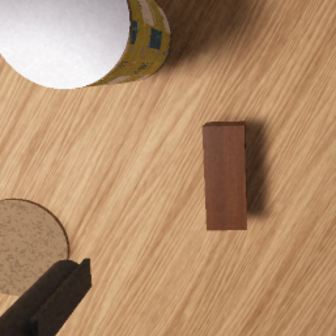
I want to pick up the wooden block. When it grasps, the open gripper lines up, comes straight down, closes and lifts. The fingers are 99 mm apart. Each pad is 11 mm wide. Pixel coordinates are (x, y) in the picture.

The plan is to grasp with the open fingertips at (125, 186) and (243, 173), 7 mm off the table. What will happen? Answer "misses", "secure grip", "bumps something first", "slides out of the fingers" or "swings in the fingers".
bumps something first
